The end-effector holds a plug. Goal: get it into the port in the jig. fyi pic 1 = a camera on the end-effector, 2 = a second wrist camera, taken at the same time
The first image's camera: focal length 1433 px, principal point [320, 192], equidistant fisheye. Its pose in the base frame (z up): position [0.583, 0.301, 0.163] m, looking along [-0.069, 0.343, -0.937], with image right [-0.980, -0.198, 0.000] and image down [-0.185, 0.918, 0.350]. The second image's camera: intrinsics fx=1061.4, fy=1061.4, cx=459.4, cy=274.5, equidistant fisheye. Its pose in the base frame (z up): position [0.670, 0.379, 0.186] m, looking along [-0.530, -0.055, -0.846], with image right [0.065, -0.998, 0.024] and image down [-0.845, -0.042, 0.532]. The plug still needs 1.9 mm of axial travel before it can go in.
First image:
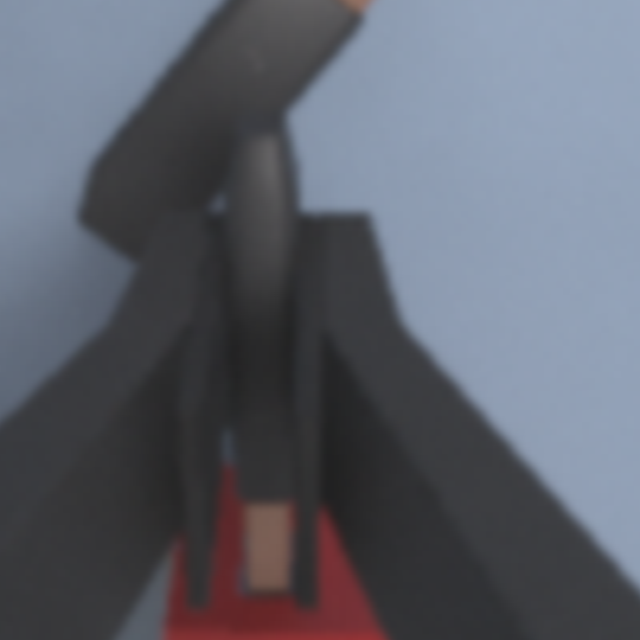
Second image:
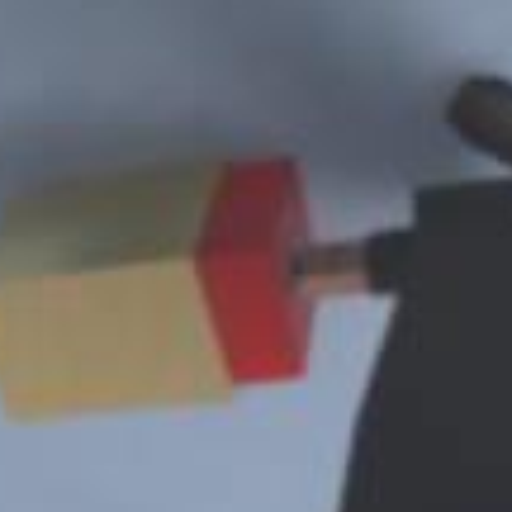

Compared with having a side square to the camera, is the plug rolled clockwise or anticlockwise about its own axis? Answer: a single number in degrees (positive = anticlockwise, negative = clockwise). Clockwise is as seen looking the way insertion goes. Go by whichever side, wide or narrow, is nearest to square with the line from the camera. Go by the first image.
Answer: -2
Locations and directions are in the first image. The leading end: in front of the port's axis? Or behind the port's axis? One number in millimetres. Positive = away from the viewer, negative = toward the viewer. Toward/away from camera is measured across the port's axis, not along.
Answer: -2.4
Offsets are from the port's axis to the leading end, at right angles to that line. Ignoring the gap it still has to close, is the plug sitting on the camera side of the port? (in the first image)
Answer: Yes
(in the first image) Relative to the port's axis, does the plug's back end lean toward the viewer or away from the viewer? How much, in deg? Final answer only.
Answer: 0 degrees
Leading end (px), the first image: [270, 561]
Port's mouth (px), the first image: [269, 563]
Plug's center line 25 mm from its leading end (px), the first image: [266, 370]
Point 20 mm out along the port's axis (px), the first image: [265, 415]
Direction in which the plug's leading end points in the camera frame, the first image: [0.00, 0.94, 0.35]
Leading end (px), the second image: [303, 272]
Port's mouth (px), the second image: [294, 266]
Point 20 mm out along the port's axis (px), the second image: [403, 251]
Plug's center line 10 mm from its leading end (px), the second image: [358, 265]
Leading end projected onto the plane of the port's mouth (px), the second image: [293, 274]
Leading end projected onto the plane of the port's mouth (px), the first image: [270, 574]
